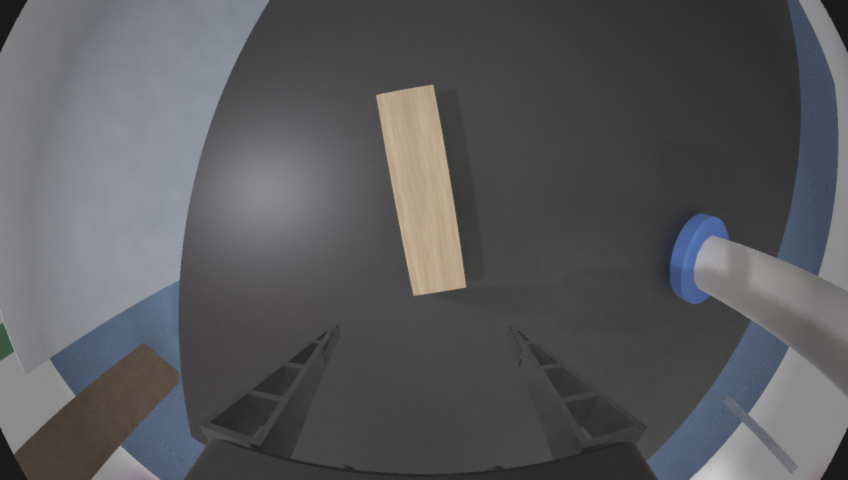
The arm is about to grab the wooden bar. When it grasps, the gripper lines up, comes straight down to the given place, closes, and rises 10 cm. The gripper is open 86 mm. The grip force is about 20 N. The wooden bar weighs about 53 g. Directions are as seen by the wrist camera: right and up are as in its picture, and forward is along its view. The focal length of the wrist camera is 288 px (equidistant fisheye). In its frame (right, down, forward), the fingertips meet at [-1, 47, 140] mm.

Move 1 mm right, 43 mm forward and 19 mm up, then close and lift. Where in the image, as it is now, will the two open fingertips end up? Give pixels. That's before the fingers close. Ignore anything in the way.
[358, 283] and [490, 283]

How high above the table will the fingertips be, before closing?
22 mm

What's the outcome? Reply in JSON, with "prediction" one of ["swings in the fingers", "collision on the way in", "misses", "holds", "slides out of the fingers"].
{"prediction": "misses"}

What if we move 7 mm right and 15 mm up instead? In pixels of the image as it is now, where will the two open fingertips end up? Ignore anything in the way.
[352, 303] and [521, 302]

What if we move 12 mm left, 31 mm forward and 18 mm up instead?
[334, 286] and [474, 287]

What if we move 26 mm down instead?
[343, 374] and [502, 374]

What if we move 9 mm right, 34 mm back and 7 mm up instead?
[336, 339] and [548, 336]

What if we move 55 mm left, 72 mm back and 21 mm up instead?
[150, 310] and [373, 342]

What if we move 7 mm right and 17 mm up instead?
[350, 299] and [520, 298]

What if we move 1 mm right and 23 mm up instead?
[339, 286] and [509, 286]

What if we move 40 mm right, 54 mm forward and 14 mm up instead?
[419, 287] and [539, 285]
